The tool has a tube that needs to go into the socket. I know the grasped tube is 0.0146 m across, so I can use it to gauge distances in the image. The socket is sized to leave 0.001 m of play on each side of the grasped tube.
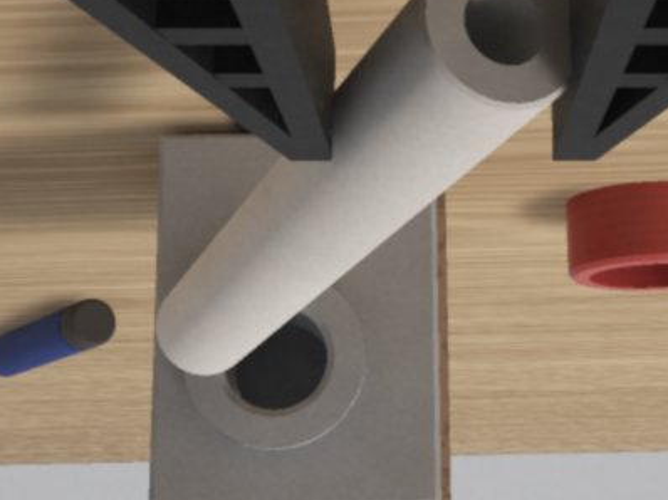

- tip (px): x=204, y=327
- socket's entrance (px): x=274, y=356
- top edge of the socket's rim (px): x=275, y=304
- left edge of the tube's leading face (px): x=156, y=323
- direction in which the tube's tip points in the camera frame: [-0.36, 0.30, 0.89]
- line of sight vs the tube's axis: 17°
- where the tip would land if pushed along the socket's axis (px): x=212, y=336
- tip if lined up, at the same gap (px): x=268, y=347
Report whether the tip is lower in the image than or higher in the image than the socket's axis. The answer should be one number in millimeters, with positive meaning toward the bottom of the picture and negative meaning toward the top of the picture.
-3.1
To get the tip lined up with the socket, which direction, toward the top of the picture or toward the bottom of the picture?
down
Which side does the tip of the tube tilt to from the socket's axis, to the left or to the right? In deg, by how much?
19° left
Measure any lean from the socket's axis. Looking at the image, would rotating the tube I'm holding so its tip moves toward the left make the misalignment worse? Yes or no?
Yes
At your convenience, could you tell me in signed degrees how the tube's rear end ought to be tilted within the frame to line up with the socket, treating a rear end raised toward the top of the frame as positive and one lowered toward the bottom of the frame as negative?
-4°
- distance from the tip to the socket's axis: 10.4 mm
